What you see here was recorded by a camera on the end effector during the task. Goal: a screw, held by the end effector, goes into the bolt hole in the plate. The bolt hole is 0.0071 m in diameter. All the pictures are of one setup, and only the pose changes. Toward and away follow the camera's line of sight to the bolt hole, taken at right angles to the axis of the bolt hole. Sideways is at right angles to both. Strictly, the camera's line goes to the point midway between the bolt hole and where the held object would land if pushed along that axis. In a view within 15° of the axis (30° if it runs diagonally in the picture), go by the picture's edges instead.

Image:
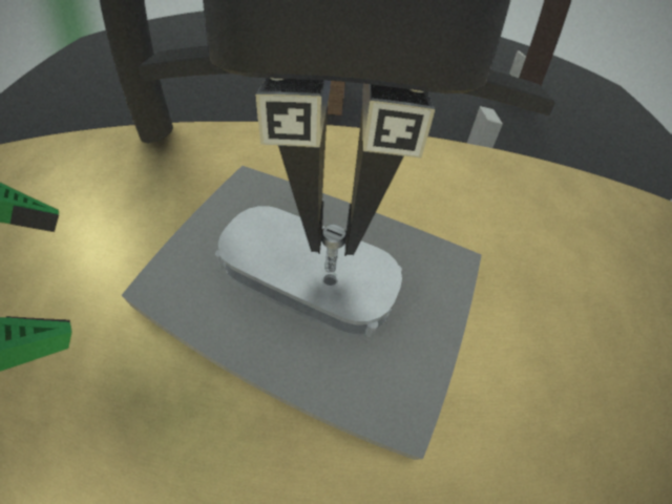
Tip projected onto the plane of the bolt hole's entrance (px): x=330, y=271
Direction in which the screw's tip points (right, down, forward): [-0.08, 0.64, 0.76]

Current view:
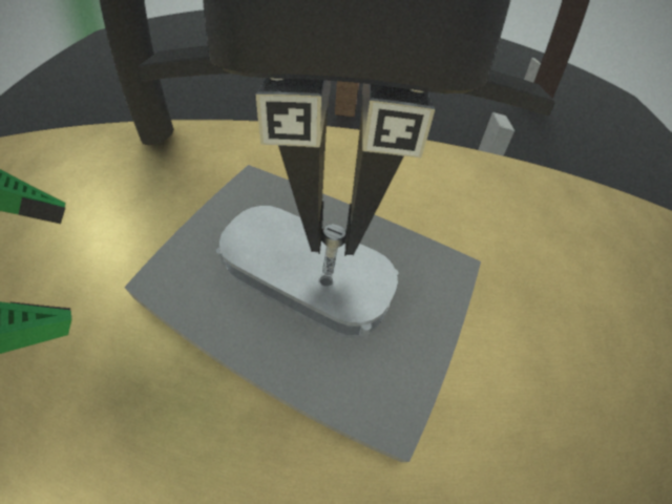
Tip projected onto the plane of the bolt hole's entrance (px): x=327, y=277
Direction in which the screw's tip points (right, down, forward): [-0.13, 0.72, 0.68]

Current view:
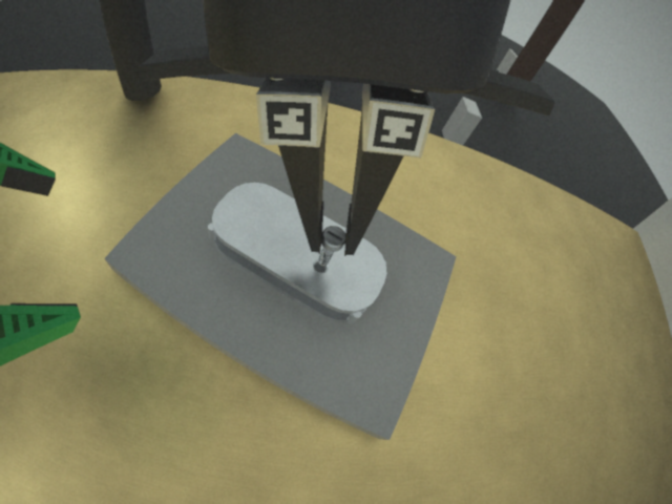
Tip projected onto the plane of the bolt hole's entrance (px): x=321, y=265
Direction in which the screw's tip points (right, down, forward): [-0.22, 0.44, 0.87]
